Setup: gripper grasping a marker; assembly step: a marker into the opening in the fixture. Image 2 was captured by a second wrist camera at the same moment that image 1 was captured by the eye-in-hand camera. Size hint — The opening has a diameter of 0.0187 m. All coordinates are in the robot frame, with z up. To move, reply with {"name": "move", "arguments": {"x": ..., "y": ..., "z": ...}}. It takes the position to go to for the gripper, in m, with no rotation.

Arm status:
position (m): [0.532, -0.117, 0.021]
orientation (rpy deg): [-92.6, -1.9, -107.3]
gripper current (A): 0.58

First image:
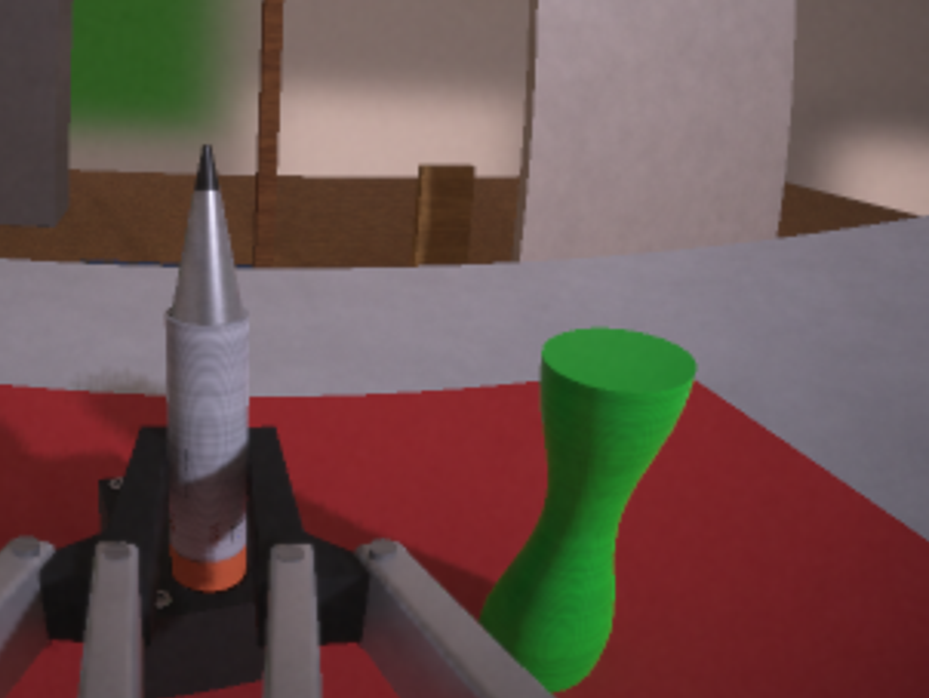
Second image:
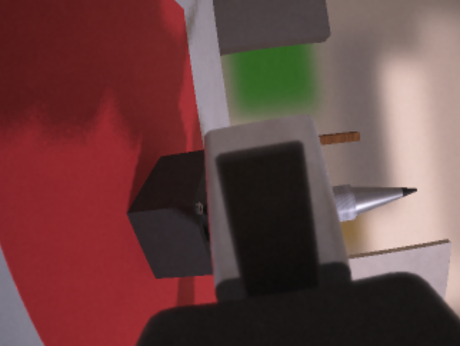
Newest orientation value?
[-92.6, -1.9, -107.3]
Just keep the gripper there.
{"name": "move", "arguments": {"x": 0.532, "y": -0.117, "z": 0.021}}
